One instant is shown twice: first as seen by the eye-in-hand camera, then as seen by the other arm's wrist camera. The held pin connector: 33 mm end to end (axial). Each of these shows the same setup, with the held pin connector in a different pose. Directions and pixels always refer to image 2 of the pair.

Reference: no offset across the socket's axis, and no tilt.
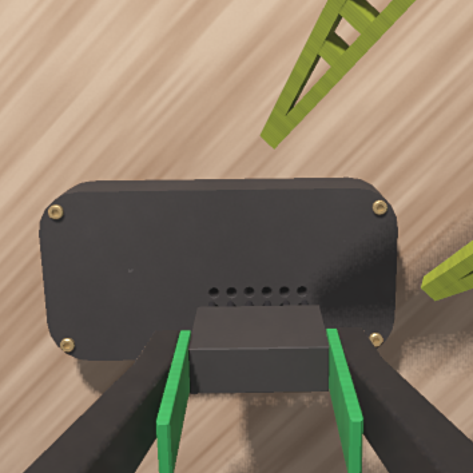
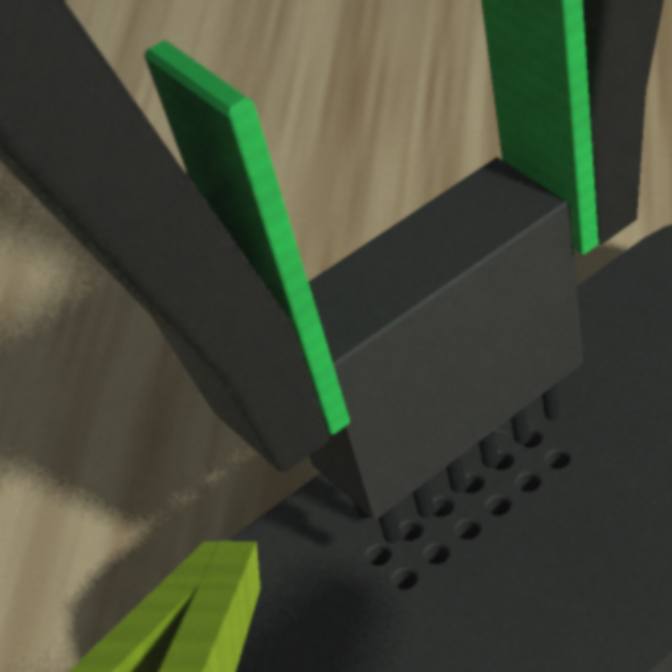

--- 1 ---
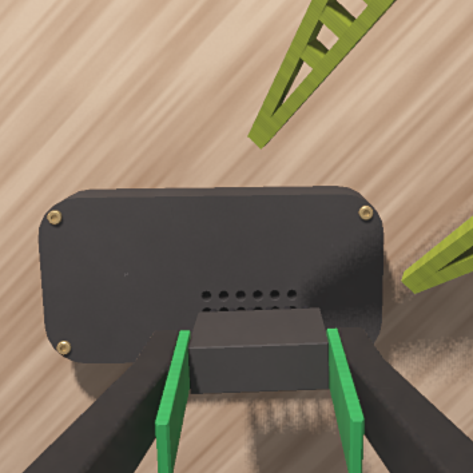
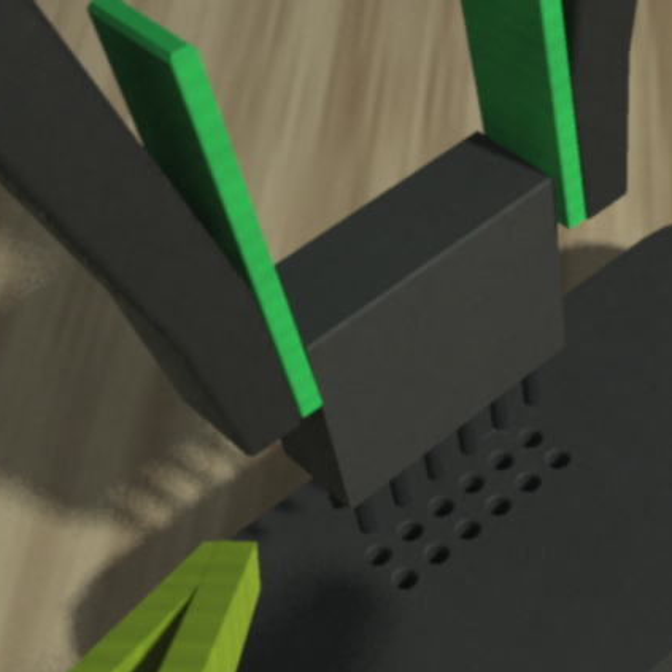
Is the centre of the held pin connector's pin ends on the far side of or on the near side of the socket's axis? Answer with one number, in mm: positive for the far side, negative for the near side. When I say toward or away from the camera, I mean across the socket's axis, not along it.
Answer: -2.1

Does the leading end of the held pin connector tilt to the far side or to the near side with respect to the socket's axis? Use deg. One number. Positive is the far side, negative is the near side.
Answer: 1
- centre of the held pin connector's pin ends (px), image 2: [437, 449]
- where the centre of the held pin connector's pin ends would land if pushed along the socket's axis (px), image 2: [454, 522]
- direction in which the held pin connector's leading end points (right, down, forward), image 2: [0.04, 0.56, 0.82]

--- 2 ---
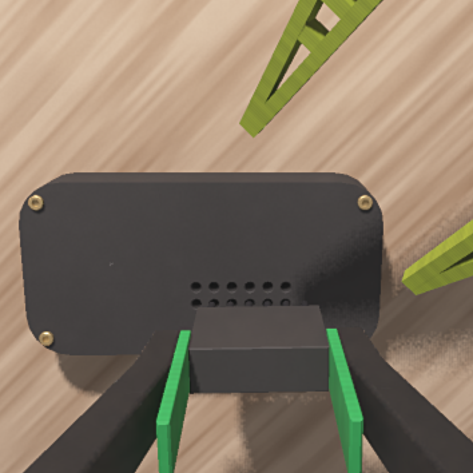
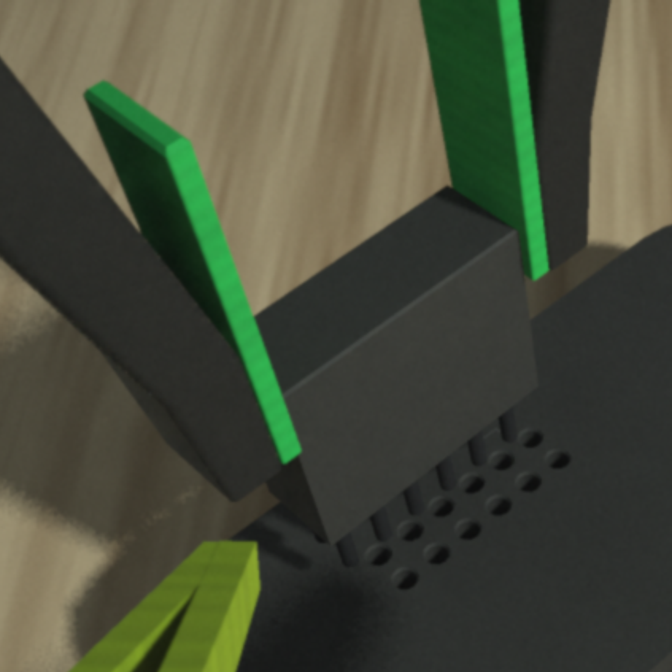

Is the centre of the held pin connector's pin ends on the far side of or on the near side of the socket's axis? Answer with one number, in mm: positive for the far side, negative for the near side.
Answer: -0.3

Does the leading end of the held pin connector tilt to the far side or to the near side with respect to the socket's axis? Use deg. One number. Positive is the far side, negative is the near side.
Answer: 0
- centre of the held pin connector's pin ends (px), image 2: [418, 485]
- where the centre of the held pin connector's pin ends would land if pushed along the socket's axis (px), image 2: [426, 517]
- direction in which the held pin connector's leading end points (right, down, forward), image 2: [0.07, 0.57, 0.82]

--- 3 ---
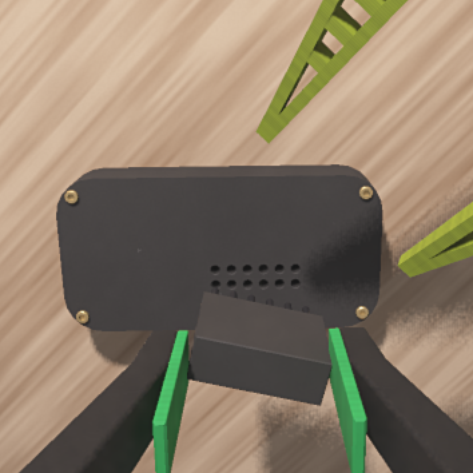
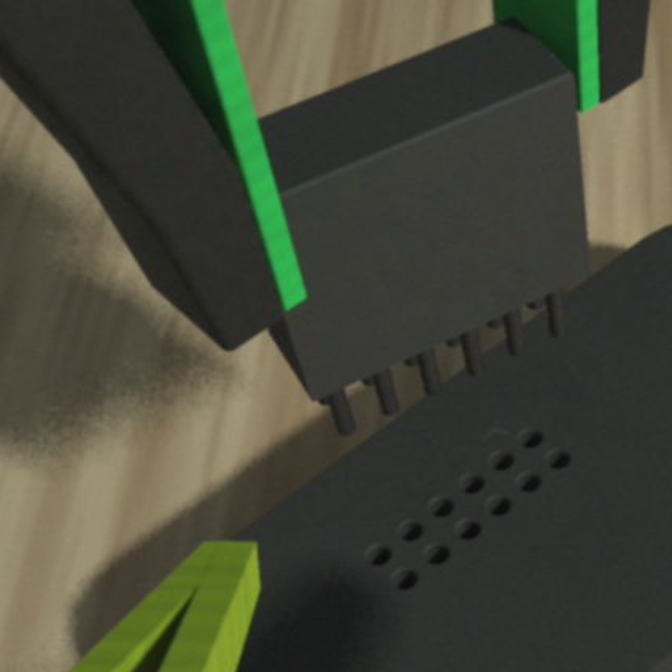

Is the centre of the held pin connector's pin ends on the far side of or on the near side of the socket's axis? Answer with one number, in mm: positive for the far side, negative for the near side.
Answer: -2.1

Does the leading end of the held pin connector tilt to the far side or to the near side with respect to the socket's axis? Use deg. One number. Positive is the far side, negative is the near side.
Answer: -1
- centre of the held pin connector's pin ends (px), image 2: [443, 364]
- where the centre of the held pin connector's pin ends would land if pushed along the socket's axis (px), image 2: [475, 518]
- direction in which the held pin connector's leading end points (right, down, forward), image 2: [0.08, 0.57, 0.81]

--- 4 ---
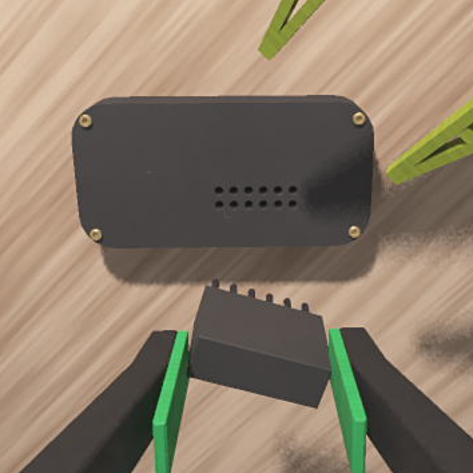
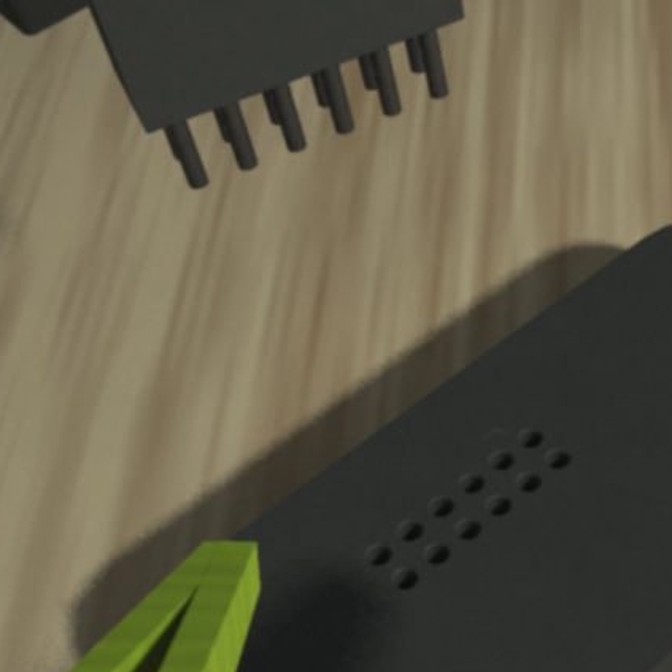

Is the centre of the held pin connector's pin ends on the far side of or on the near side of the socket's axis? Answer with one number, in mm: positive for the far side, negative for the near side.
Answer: 11.9

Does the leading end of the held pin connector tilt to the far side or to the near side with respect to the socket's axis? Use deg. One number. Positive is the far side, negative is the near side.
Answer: -2
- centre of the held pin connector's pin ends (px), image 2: [312, 123]
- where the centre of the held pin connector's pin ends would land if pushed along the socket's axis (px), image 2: [397, 447]
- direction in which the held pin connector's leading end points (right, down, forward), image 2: [0.10, 0.58, 0.81]

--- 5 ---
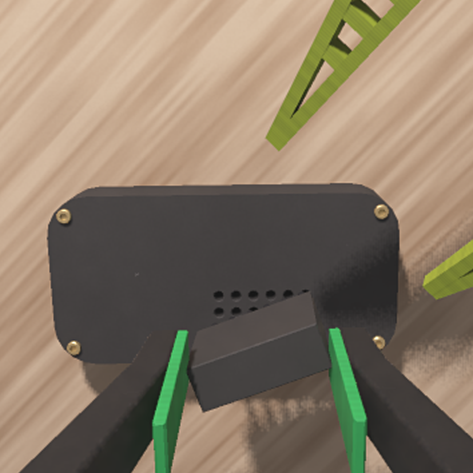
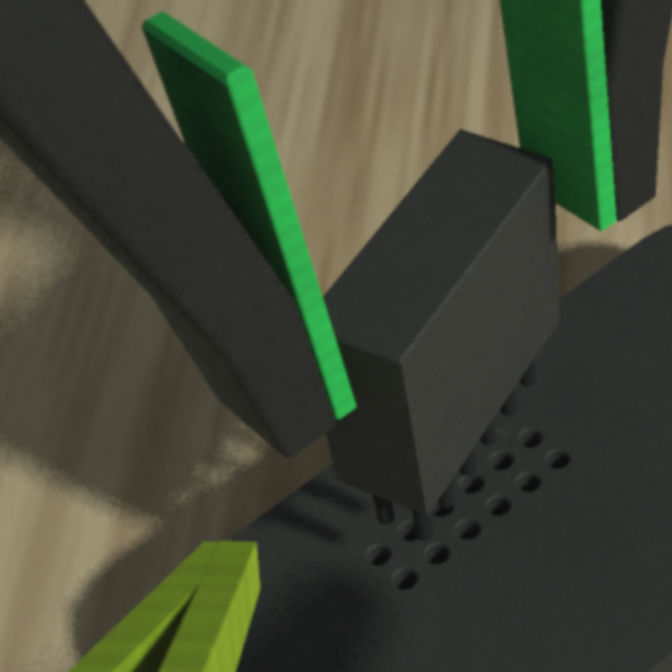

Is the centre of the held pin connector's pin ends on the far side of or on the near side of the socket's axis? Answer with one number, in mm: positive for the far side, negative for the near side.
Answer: 0.2

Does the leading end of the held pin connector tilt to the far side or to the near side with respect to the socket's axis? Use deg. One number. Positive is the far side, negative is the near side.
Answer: 1
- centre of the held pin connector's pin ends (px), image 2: [459, 446]
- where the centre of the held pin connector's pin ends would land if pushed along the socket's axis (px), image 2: [471, 504]
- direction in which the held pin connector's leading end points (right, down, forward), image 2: [0.02, 0.56, 0.83]
